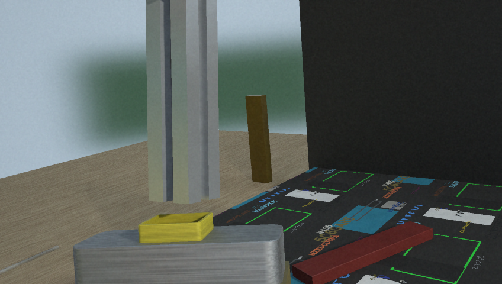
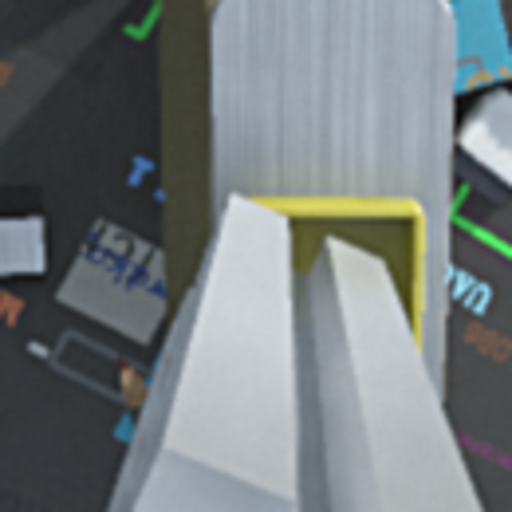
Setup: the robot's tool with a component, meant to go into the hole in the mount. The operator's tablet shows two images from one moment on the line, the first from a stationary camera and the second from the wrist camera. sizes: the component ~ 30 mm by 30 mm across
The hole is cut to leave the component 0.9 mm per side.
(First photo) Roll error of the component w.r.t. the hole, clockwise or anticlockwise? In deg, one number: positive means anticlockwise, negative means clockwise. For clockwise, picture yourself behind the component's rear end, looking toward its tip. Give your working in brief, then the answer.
Across its tip, its midline runs from (165, 197) to (205, 200)
Matched to the hole, that would run from (160, 199) to (209, 199)
So it's rolled about 24° clockwise
=> -24
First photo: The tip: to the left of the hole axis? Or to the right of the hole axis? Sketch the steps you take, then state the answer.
Tip at (184, 199), hole at (177, 218)
Gap along the axis ≈ 9.3 mm
Pushed straight in, it lands at (185, 214)
Its miss has a component of 8.9 px to the right
Scale that way ≈ 1.72 px/mm
Offset = 8.9 / 1.72 = 5.2 mm
=> Right
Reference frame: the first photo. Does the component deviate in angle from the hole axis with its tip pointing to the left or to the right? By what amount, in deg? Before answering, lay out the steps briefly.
Tip at (184, 199)
50 mm back along its center line: (183, 115)
If it were straight, that would be at (179, 116)
The difference has a component of 3.9 px to the right
At about 1.69 px/mm, that's 3.9 / 1.69 = 2.3 mm
Its rear end leans asin(2.3 / 50) = 3° that way, so its tip points to the left
=> Left, 3°
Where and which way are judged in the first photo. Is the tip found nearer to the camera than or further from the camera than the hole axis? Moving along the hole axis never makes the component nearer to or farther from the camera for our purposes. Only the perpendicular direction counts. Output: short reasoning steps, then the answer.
The first photo: tip at (184, 199), hole at (177, 218)
The second photo: tip at (273, 300), hole at (331, 298)
Let g be the gap along the axis, d the offset away from the first photo's camera, and s the offset to the right in the first photo
s ≈ 5.2 mm
In the first photo it looks 10.8 mm out along the axis: 0.99 g + 0.16 d = 10.8
In the second photo it looks -10.5 mm across the axis (right is positive): -0.99 d - 0.11 s = -10.5
Solving: g = 9.3 mm, d = 10.0 mm
=> Further
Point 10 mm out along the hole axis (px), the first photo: (176, 200)
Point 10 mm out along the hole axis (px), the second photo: (333, 313)
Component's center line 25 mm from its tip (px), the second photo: (272, 334)
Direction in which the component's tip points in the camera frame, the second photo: [0.01, -0.27, 0.96]
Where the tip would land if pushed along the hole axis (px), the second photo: (273, 286)
